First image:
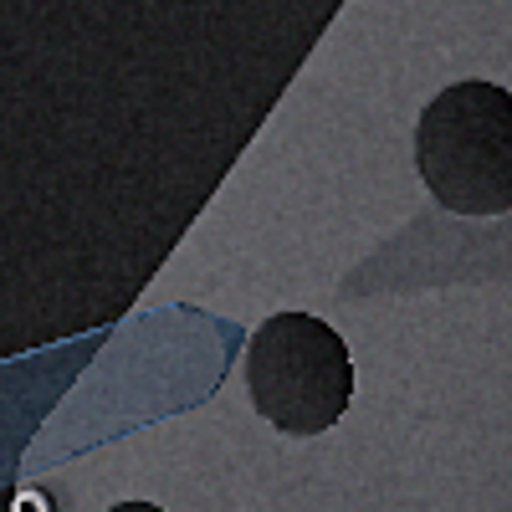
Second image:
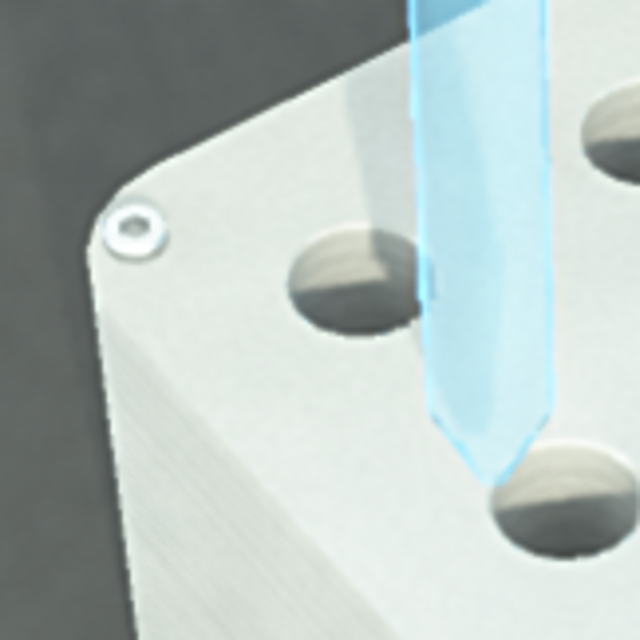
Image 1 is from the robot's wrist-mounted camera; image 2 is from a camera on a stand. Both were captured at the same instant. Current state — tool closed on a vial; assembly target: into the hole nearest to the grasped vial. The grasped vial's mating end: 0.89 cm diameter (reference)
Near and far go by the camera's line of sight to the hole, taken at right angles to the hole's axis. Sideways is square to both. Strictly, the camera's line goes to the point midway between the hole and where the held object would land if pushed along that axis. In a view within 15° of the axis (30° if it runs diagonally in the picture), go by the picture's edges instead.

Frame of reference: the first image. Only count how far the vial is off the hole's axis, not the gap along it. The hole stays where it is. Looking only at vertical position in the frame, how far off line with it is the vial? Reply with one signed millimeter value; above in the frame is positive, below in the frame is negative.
+5.3 mm
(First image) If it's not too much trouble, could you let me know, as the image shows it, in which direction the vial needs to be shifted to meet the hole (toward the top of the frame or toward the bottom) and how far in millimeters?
Toward the bottom of the frame, 5.3 mm
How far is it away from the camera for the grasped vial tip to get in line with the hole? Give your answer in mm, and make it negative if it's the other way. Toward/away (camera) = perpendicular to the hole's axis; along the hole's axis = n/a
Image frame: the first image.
-1.2
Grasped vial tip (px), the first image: (235, 333)
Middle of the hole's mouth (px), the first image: (297, 374)
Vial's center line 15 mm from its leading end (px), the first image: (129, 375)
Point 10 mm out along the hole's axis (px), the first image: (233, 402)
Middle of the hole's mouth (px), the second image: (566, 499)
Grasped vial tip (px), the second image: (492, 474)
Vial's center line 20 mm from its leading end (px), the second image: (486, 279)
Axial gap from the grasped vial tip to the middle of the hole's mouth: 5.0 mm
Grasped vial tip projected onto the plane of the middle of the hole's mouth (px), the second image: (495, 521)
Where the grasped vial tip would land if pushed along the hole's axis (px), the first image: (267, 322)
